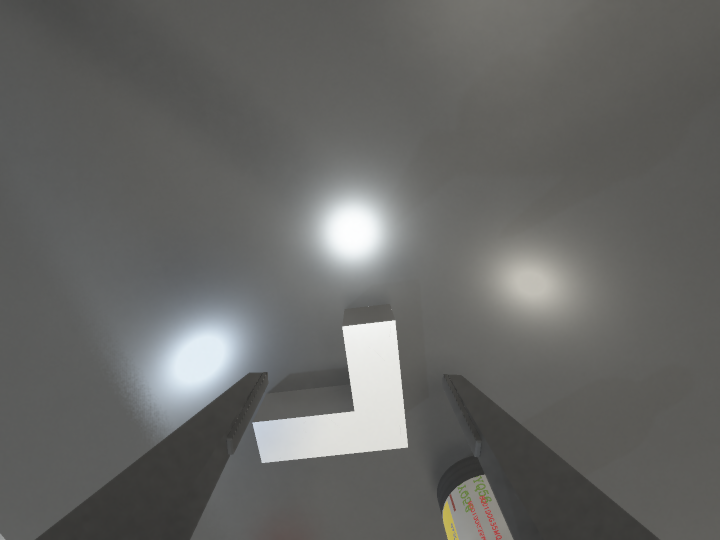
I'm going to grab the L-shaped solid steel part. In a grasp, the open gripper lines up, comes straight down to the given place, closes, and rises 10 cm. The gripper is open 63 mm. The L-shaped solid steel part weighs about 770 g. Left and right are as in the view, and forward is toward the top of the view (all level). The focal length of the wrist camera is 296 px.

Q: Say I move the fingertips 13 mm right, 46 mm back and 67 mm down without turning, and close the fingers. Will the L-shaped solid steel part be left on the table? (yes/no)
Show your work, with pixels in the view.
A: Open fingertips: (326, 381) and (428, 383)
Their height above the table: 7 mm
Way in: clear.
The fingers overlap it by 19 mm from their tips.
Width at the pads: 28 mm
Once gripped, the pads press on it about 5° from head-on.
Weight: about 770 g
Center of mass: (347, 396), 22 mm horizontally from the middle of where it's gripped
The pads can hold that.
Answer: no

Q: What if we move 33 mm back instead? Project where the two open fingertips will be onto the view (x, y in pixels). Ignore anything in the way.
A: (274, 453) and (436, 455)

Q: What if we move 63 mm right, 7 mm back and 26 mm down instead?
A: (425, 358) and (563, 360)

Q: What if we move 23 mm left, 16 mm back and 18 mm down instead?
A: (229, 388) and (375, 389)

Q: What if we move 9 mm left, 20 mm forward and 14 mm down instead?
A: (251, 311) and (412, 313)

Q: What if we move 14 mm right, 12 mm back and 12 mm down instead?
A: (313, 387) and (467, 389)

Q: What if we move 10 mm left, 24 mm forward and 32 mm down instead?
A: (263, 289) and (403, 291)
